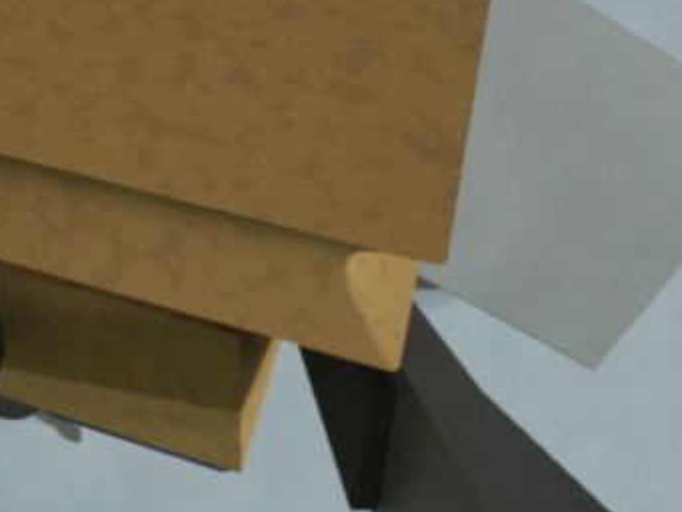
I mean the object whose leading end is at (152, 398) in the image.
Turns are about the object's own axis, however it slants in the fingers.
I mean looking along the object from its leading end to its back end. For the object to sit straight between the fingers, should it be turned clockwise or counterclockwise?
Clockwise
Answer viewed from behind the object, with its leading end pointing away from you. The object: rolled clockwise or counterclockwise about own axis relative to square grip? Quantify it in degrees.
Clockwise, 20 degrees
